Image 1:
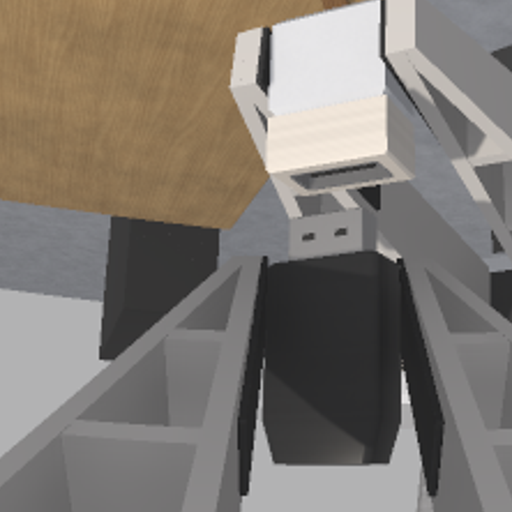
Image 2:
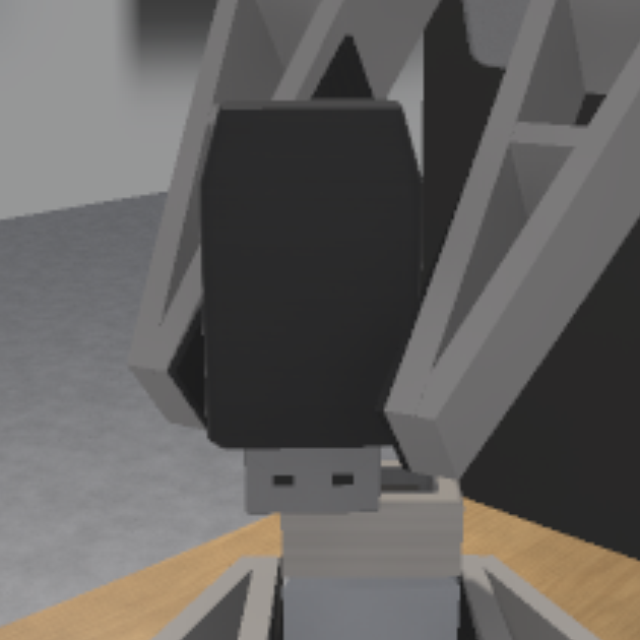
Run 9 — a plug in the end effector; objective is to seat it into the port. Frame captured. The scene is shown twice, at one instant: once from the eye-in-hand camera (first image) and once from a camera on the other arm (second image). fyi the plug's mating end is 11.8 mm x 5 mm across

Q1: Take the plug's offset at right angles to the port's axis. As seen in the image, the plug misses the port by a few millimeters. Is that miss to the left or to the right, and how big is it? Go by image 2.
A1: To the left, 5 mm

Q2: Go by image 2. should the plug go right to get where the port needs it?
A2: yes

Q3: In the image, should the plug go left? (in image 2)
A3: No

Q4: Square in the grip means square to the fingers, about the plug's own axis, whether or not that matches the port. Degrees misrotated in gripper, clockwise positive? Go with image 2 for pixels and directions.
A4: -29.5°

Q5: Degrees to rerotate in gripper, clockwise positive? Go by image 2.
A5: +29.5°

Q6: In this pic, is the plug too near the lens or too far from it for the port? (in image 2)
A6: Too near
